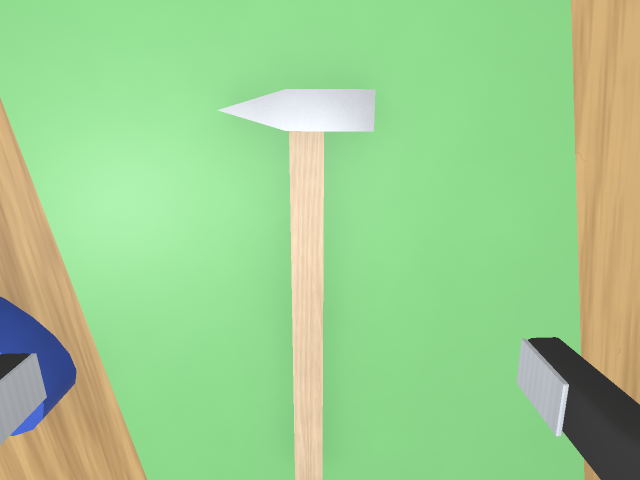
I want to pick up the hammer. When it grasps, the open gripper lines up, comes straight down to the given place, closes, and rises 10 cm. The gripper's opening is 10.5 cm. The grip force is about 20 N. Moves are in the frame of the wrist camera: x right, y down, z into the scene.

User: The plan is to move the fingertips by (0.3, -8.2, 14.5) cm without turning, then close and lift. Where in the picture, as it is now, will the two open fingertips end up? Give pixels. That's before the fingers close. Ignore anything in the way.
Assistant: (215, 146) and (403, 140)

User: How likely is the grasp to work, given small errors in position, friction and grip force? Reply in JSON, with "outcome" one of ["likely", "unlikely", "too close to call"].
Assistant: {"outcome": "likely"}

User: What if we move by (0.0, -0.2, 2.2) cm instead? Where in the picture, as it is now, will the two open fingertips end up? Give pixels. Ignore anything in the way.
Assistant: (95, 340) and (480, 329)

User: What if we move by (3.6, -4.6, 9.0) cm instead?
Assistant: (260, 201) and (504, 193)

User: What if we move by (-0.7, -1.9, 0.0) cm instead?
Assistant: (11, 287) and (487, 273)

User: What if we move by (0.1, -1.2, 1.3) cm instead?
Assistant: (79, 312) and (497, 299)

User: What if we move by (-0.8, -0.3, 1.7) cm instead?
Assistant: (52, 341) and (455, 328)
